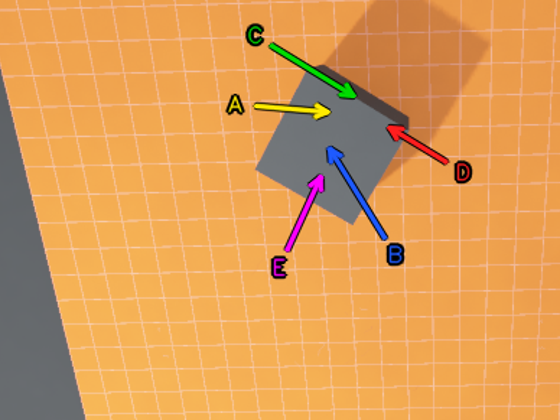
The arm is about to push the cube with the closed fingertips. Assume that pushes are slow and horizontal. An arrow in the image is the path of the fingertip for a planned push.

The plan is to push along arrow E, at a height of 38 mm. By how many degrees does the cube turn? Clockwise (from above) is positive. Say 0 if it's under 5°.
0

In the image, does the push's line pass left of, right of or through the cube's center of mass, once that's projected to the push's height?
Through it

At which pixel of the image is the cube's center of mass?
(337, 141)

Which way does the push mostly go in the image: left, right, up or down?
up
